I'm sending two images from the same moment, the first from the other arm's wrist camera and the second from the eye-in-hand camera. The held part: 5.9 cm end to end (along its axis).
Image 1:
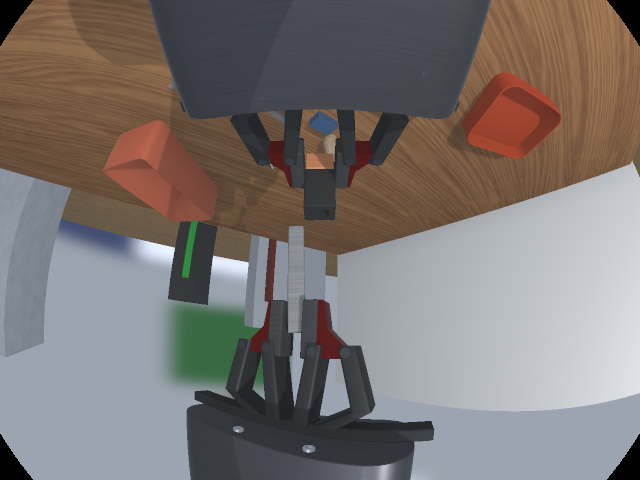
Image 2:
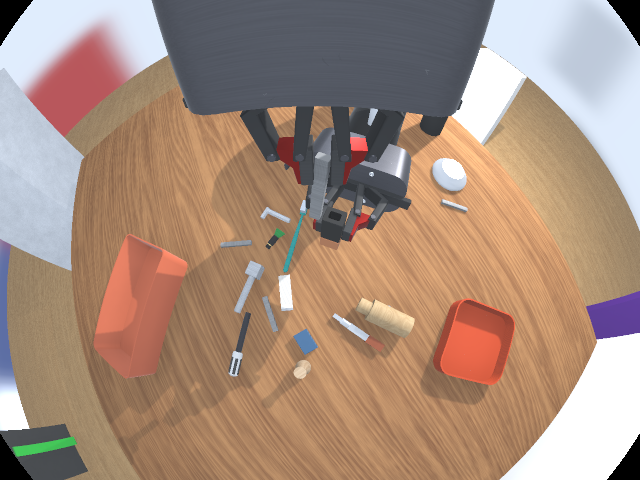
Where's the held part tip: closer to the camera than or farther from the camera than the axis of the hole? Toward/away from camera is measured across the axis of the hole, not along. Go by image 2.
closer

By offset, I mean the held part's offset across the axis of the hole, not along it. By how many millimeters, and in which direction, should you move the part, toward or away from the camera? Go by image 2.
5.1 mm away from the camera

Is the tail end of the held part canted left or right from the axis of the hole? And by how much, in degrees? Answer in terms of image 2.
3 degrees right

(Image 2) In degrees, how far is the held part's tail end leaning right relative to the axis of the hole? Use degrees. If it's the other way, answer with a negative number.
3

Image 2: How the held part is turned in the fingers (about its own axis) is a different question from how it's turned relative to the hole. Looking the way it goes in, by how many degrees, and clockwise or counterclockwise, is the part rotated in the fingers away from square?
It's rotated 21° clockwise away from square.

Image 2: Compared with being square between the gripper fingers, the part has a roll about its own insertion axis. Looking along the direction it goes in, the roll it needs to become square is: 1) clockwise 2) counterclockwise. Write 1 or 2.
2

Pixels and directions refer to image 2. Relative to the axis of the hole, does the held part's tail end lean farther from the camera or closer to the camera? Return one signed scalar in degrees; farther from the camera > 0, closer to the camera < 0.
1

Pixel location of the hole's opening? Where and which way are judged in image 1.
(319, 213)

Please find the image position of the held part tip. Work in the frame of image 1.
(296, 229)

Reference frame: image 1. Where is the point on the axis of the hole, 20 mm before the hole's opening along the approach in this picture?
(319, 245)

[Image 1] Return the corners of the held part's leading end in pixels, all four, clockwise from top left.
(288, 226), (303, 225), (304, 231), (289, 232)

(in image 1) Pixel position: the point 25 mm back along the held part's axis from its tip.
(296, 268)

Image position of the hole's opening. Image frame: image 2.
(335, 216)

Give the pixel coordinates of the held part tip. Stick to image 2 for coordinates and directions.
(315, 215)

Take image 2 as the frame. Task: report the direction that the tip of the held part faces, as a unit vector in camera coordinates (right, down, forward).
[-0.10, 0.49, 0.86]

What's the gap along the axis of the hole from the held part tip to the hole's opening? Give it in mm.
4.9 mm

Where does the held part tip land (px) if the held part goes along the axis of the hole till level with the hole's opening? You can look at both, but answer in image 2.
(315, 219)

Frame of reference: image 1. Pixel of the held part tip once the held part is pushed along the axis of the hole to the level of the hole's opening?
(296, 221)
